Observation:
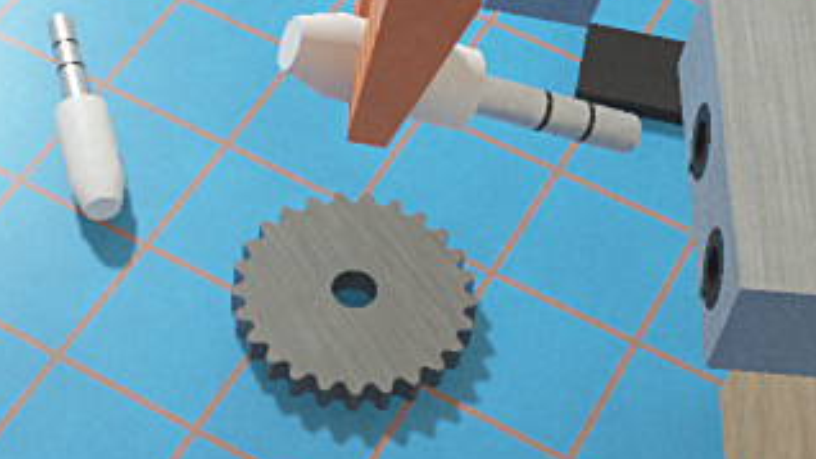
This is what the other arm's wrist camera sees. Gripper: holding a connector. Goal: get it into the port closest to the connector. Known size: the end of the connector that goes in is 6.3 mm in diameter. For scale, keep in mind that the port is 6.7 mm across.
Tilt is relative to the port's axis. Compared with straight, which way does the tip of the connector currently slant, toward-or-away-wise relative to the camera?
Away from the camera
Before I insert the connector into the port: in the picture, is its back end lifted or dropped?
Lifted
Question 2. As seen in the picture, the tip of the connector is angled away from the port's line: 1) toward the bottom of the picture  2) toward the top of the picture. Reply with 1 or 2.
1
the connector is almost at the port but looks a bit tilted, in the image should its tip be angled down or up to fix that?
its tip should be angled up.
